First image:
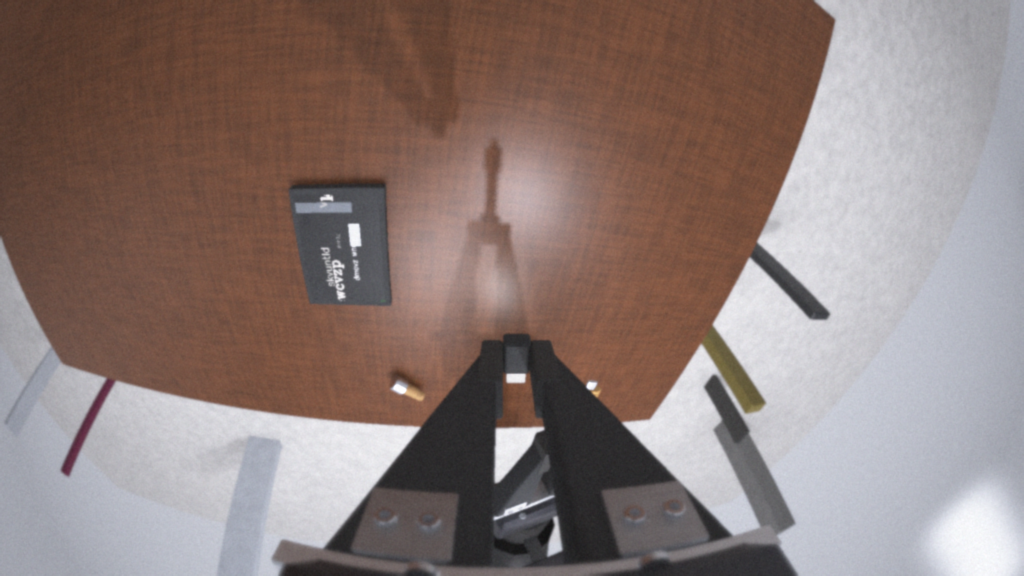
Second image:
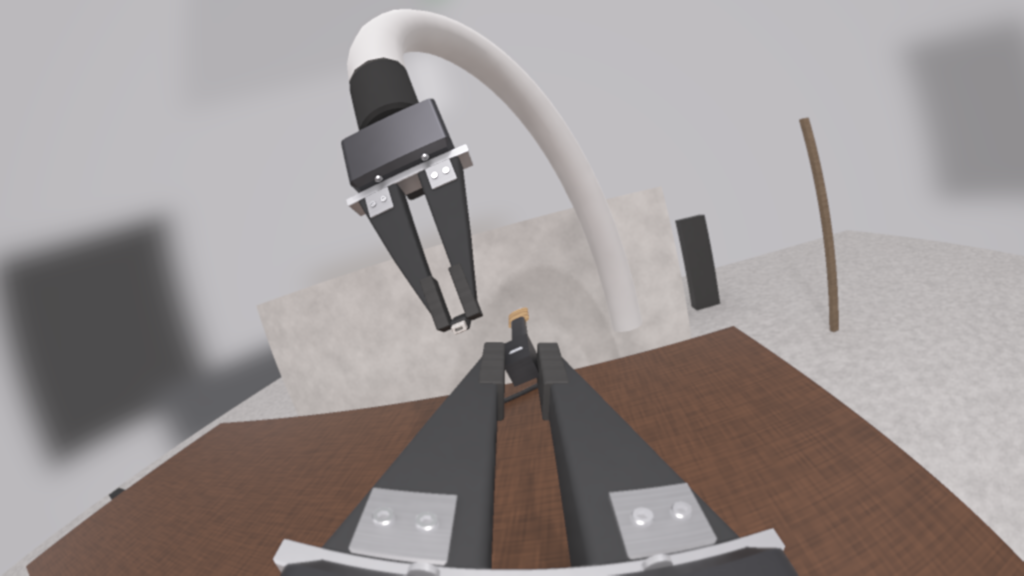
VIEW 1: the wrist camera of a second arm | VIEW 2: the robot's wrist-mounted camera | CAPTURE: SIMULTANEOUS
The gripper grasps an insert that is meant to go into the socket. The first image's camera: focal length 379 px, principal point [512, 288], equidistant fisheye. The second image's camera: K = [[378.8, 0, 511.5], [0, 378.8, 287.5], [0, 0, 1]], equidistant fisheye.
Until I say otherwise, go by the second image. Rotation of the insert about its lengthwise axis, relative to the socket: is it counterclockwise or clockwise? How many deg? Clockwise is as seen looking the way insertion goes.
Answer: Can't tell exactly from this view: probably between 9° clockwise and 19° counterclockwise. I'd look again from closer, or from another side.

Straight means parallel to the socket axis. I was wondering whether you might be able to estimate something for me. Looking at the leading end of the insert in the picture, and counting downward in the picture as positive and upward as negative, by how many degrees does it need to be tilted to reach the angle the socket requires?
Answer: +7°

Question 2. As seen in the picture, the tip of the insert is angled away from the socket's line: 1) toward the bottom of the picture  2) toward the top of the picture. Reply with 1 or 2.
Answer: 2

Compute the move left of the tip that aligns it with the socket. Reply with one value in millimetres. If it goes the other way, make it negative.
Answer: 32.7

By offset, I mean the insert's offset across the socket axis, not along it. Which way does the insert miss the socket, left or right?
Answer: right

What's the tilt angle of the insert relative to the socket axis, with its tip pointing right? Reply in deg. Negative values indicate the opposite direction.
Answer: 3

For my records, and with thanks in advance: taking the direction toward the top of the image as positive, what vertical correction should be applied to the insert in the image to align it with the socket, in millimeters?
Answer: -11.8 mm

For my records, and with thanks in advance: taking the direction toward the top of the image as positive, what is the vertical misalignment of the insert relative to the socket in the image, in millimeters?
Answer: +11.8 mm

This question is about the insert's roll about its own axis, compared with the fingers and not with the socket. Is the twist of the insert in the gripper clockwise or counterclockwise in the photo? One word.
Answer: counterclockwise

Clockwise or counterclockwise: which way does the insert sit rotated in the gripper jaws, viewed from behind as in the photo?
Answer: Counterclockwise

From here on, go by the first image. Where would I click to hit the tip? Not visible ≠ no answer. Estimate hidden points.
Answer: [592, 381]

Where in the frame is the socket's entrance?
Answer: [515, 378]

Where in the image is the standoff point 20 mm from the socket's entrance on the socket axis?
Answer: [514, 406]

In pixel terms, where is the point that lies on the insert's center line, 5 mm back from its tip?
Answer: [589, 387]

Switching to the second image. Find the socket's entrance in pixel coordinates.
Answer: [458, 329]

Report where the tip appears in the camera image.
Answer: [517, 309]

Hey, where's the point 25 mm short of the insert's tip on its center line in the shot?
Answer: [518, 325]

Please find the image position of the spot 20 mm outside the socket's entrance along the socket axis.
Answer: [455, 338]

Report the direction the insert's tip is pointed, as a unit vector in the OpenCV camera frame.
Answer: [-0.01, -0.26, 0.97]

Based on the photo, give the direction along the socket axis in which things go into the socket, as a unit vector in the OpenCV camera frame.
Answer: [-0.05, -0.13, 0.99]

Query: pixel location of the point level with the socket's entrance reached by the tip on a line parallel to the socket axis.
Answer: [517, 307]

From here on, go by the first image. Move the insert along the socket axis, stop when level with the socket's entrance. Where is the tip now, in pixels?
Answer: [594, 374]

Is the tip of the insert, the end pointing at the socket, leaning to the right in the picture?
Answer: Yes
